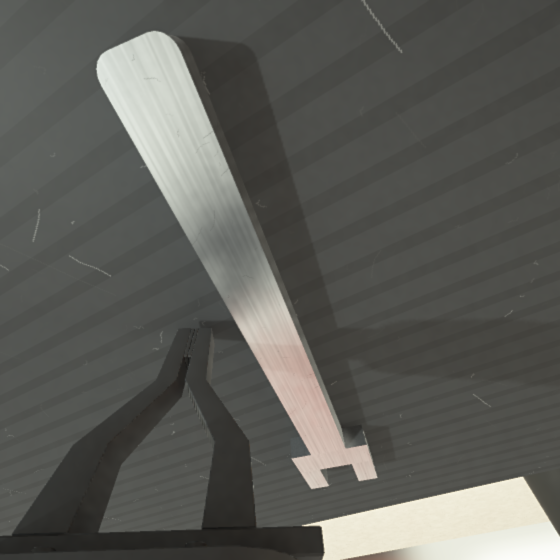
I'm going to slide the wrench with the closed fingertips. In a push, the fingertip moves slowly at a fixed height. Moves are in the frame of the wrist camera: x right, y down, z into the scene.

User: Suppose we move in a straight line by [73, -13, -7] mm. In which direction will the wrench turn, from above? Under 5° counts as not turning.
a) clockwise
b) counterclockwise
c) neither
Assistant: a

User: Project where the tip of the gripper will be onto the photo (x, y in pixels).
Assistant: [356, 310]

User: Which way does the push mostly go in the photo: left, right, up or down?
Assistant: right
